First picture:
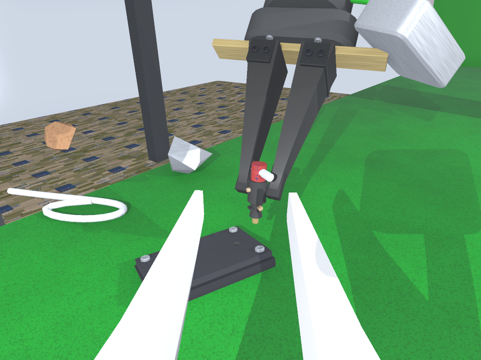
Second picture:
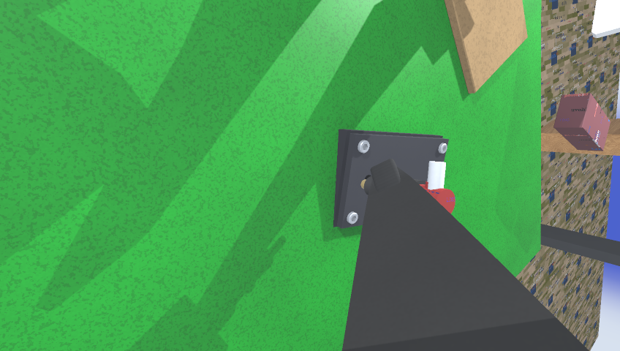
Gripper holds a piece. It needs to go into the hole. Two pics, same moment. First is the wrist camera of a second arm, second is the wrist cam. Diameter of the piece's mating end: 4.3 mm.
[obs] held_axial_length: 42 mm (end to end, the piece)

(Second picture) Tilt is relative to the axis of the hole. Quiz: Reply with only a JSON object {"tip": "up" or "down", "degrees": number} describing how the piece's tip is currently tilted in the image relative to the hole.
{"tip": "down", "degrees": 6}
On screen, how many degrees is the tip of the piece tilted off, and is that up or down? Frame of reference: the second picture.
6°, down
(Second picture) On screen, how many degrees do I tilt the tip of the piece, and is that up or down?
6°, up
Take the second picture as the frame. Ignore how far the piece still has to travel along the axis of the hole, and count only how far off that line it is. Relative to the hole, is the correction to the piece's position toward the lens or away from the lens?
Away from the lens
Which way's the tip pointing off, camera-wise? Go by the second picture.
Away from the camera.
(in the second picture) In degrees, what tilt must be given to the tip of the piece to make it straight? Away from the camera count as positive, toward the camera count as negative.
-8°
